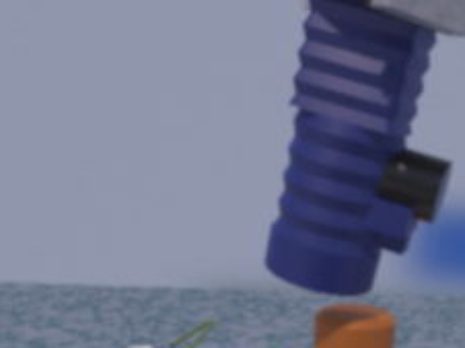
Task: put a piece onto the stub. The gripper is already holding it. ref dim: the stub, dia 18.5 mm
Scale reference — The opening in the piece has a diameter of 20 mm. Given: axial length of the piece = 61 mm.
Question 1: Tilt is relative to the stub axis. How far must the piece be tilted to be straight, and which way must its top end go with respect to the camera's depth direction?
6.2 degrees, top end away from the camera

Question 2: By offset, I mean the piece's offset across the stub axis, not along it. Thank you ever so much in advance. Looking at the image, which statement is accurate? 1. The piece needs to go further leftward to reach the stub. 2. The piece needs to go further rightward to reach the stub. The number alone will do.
2

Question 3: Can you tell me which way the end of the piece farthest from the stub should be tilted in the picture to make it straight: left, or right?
Left

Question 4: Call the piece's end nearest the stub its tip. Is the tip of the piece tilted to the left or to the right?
The tip is tilted to the left.
